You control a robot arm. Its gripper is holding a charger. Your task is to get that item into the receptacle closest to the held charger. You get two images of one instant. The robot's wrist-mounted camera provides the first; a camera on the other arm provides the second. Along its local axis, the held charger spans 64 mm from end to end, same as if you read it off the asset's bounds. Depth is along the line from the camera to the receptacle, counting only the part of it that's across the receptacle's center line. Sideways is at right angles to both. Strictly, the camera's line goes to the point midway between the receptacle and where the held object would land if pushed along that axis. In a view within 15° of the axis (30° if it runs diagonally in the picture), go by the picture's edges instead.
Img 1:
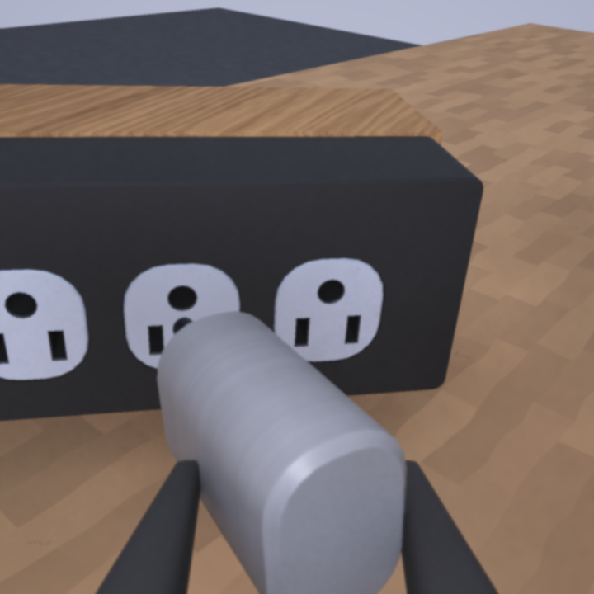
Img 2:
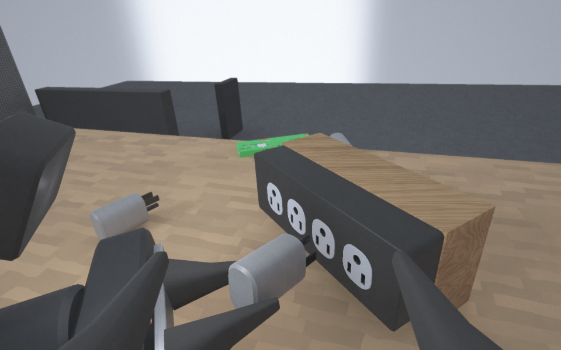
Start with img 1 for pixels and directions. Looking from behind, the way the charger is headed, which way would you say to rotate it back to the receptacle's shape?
Clockwise.
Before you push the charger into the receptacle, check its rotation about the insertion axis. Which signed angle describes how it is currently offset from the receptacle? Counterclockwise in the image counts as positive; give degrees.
+3°
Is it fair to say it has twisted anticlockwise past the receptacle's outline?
Yes
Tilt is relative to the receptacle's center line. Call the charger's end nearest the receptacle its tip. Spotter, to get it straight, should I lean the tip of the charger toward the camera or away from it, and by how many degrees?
Toward the camera, 7°
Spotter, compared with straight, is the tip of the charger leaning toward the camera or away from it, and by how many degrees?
Away from the camera, 7°
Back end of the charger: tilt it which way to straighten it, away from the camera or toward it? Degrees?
Away from the camera, 7°
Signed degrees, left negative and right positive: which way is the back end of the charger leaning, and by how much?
+18°
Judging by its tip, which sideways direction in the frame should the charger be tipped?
Right
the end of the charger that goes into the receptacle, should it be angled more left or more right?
right
